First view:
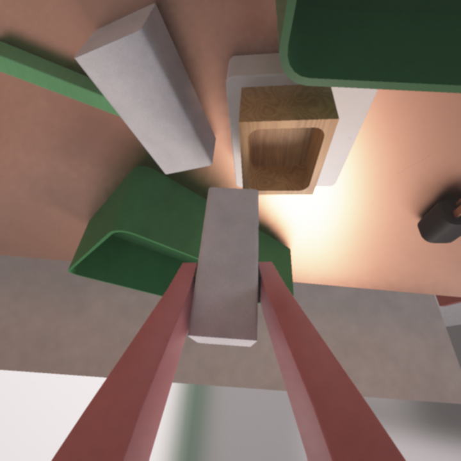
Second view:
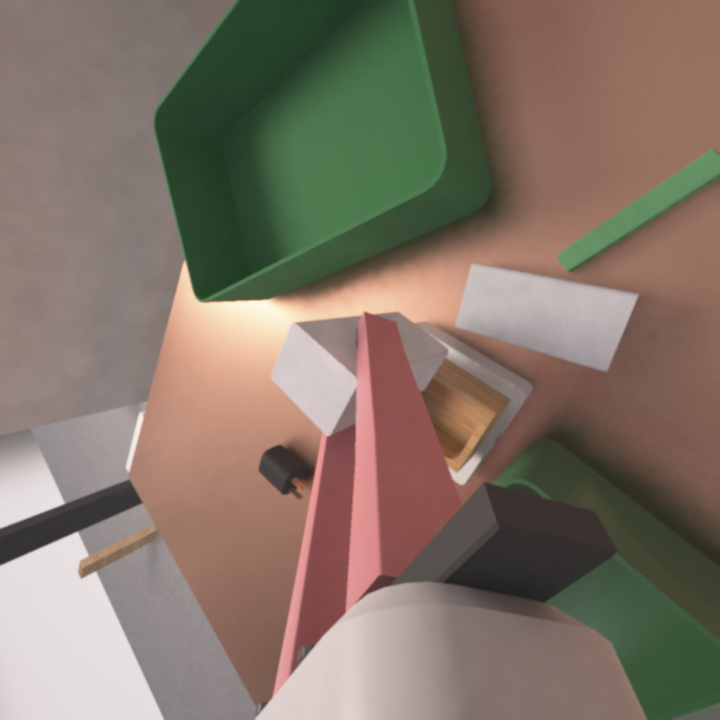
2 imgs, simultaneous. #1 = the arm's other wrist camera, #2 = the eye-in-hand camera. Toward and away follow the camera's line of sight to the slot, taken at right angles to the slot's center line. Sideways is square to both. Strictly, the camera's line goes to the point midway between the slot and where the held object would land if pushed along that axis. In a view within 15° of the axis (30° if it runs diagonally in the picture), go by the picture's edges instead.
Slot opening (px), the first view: [281, 164]
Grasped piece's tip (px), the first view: [233, 207]
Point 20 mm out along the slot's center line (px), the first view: [283, 192]
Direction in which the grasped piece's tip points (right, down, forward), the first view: [0.07, -0.87, 0.49]
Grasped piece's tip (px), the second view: [409, 350]
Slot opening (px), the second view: [435, 415]
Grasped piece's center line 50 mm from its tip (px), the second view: [355, 366]
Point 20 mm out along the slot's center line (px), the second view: [419, 425]
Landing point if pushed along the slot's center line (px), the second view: [417, 348]
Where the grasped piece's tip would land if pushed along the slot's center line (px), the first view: [234, 196]
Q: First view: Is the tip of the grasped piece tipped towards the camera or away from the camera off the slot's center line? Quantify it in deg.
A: 0°
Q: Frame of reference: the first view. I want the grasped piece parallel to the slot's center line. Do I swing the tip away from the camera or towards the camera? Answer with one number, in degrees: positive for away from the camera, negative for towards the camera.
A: 0
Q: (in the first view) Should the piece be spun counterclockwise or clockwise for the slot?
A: Counterclockwise
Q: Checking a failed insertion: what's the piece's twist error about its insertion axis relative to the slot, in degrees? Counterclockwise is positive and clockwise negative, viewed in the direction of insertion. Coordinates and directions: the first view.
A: -5°
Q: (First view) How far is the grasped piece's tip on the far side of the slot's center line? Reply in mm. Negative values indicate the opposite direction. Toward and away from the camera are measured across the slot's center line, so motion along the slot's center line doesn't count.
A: 28.3
